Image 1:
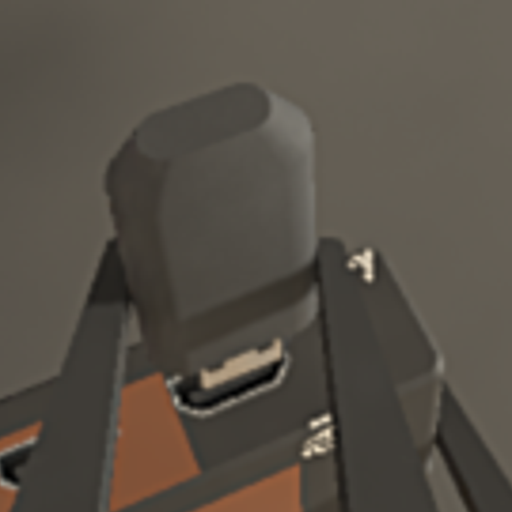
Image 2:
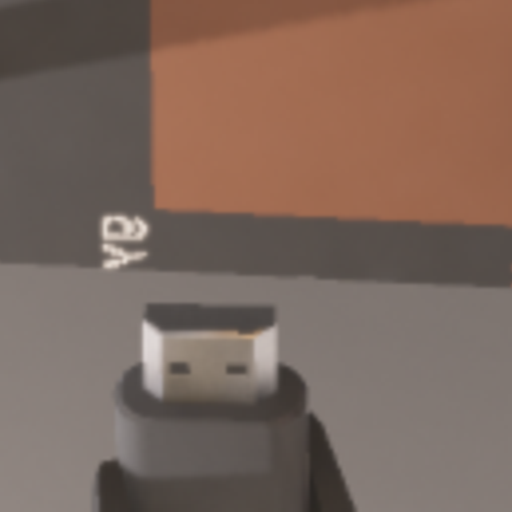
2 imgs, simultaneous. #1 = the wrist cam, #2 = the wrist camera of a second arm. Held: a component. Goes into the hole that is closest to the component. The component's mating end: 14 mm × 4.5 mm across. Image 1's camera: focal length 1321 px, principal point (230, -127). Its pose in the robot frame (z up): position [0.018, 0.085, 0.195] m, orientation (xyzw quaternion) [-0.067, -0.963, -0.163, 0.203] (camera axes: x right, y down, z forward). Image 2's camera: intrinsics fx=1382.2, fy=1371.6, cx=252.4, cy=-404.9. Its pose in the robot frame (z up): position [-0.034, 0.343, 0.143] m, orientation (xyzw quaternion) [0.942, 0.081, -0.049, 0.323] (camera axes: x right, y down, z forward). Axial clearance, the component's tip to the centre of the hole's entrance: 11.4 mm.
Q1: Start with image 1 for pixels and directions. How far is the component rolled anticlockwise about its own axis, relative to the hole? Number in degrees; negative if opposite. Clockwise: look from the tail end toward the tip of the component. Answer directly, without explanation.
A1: -1
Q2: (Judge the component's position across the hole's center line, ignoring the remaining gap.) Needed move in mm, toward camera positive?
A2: -2.6 mm
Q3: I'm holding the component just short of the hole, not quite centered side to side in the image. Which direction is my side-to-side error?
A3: Rightward.
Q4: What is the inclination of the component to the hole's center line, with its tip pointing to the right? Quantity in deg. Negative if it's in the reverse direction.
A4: 1
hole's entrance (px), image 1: (232, 379)
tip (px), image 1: (236, 357)
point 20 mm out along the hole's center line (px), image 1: (223, 303)
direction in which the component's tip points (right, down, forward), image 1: [0.06, 0.70, 0.71]
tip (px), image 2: (208, 318)
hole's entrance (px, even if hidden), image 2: (211, 209)
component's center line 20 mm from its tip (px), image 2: (212, 471)
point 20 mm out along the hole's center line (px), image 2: (211, 364)
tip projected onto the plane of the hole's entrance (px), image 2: (208, 227)
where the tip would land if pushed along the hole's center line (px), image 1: (240, 398)
